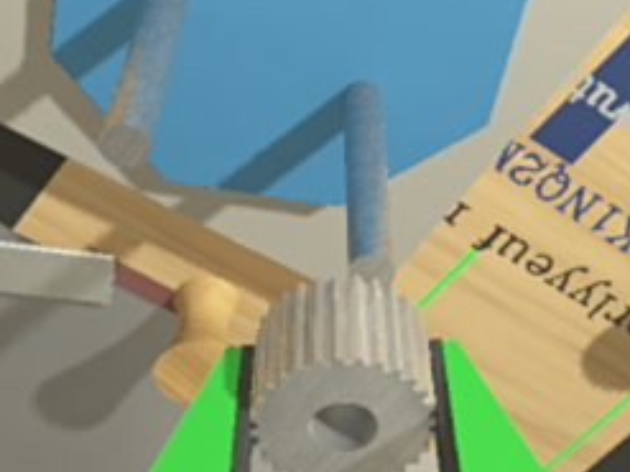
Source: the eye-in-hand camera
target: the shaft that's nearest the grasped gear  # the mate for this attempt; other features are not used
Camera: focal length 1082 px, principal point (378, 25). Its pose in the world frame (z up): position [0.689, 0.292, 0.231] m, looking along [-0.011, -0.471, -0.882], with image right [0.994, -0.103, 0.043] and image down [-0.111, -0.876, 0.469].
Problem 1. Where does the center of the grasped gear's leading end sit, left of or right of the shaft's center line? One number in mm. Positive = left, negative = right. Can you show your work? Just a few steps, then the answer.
Leading end at (342, 341), shaft at (371, 273)
Gap along the axis ≈ 28.7 mm
Pushed straight on, it lands at (339, 219)
Its miss has a component of 30.0 px left
Scale that way ≈ 5.76 px/mm
Offset = 30.0 / 5.76 = 5.2 mm
So: 5.2

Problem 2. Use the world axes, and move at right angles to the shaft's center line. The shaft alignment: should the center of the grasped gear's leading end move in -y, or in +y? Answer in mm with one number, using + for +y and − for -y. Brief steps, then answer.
Move right ≈ 5.2 mm, along [1.00, -0.08, 0.00]
Move away from the camera ≈ 12.3 mm, along [-0.08, -1.00, 0.00]
y: 5.2 × -0.08 + 12.3 × -1.0 = -12.7 mm
So: -12.7

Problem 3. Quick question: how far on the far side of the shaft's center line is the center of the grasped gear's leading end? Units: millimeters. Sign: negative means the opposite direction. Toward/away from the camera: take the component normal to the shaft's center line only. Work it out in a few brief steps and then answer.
Leading end at (342, 341), shaft at (371, 273)
Gap along the axis ≈ 28.7 mm
Pushed straight on, it lands at (339, 219)
Its miss has a component of 55.6 px towards the camera
Scale that way ≈ 4.53 px/mm
Offset = 55.6 / 4.53 = 12.3 mm
So: -12.3

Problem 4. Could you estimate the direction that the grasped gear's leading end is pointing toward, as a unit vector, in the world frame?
[0.00, 0.00, -1.00]

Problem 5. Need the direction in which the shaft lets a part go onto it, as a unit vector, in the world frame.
[0.00, 0.00, -1.00]

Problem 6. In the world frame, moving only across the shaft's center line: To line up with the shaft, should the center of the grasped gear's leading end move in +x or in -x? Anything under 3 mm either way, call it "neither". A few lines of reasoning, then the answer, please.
Move right ≈ 5.2 mm, along [1.00, -0.08, 0.00]
Move away from the camera ≈ 12.3 mm, along [-0.08, -1.00, 0.00]
x: 5.2 × 1.0 + 12.3 × -0.08 = 4.2 mm
So: +x

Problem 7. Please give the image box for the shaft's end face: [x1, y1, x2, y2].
[347, 254, 395, 291]

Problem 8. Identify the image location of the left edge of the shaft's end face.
(347, 274)

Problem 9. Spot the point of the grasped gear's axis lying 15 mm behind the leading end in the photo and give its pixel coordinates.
(343, 421)

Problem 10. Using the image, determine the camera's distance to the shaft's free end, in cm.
19.6 cm

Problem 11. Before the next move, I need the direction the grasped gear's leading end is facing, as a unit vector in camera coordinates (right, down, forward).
[-0.04, -0.47, 0.88]

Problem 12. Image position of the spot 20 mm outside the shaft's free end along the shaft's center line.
(376, 357)

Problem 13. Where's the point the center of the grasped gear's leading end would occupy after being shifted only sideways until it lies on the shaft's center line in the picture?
(378, 399)
